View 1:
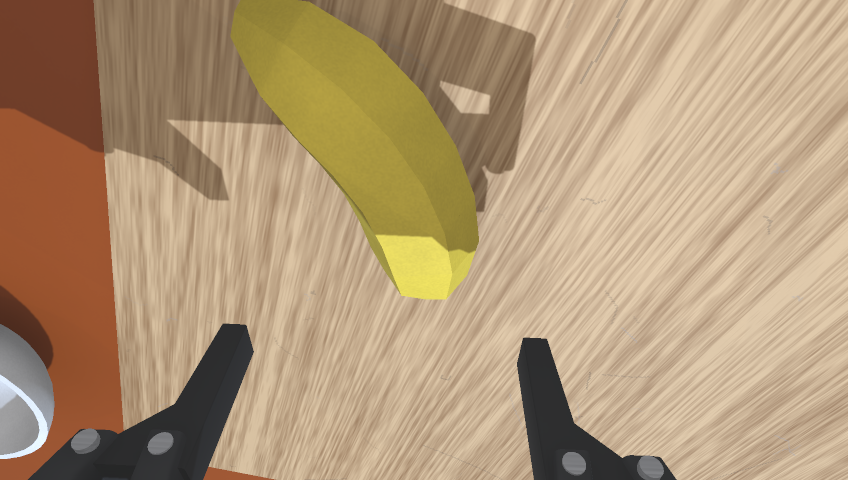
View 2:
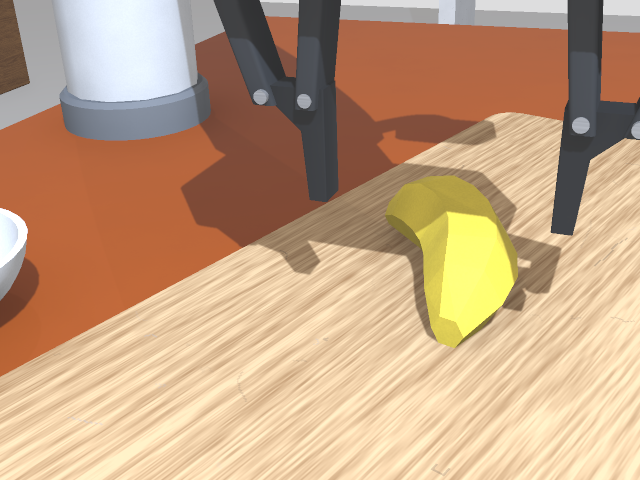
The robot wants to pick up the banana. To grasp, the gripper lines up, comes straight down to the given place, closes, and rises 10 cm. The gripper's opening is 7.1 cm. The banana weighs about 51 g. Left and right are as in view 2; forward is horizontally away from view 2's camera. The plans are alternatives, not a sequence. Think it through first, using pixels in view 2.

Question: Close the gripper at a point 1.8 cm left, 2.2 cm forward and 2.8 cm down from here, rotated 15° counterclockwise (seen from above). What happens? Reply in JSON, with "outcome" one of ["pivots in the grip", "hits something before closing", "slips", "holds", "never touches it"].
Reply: Open fingertips: (277, 252) and (475, 258)
Their height above the table: 1.4 cm
Way in: a finger hits the banana at (478, 215).
Answer: {"outcome": "hits something before closing"}

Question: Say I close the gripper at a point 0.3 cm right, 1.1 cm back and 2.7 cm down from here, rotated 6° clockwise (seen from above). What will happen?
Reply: Open fingertips: (348, 278) and (560, 328)
Their height above the table: 1.4 cm
Way in: clear.
The fingers overlap it by 0.5 cm from their tips.
They meet a corner or a slope.
That's too steep for friction to hold.
Answer: It slips out of the fingers as they lift.
